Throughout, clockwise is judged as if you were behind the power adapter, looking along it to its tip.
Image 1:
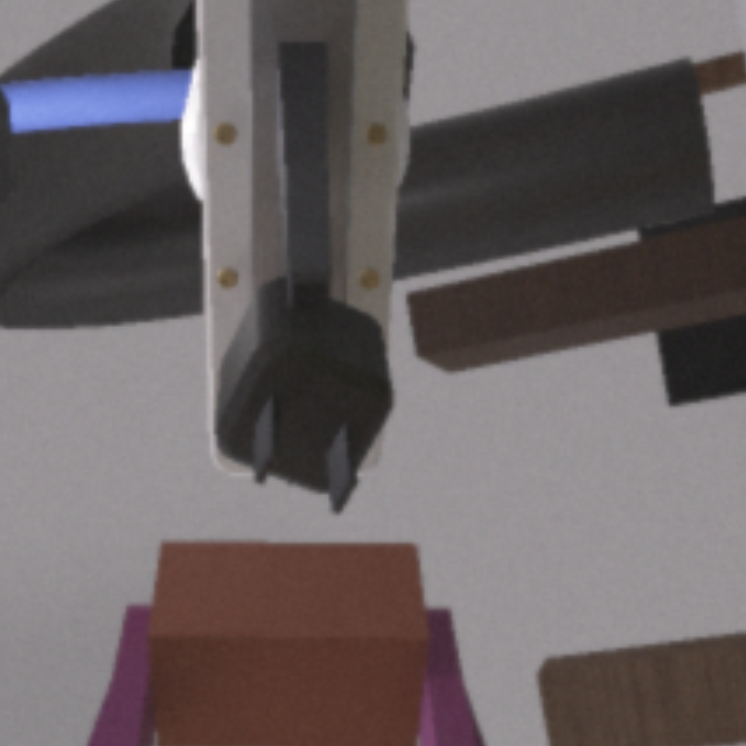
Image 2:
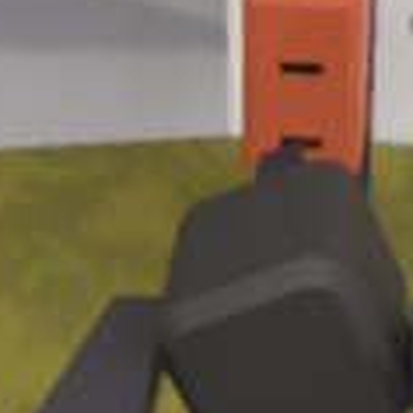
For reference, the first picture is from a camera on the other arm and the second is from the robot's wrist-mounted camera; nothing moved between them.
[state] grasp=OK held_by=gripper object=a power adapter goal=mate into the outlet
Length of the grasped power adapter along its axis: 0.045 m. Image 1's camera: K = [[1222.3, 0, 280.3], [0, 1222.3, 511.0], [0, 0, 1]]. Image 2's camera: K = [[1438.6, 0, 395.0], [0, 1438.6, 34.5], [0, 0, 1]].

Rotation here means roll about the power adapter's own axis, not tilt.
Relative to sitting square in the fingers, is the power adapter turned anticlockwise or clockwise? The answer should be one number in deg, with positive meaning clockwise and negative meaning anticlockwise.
-24
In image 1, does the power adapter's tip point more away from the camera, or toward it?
toward
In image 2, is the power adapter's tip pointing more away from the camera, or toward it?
away
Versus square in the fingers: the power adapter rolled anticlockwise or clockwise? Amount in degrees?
anticlockwise, 24°
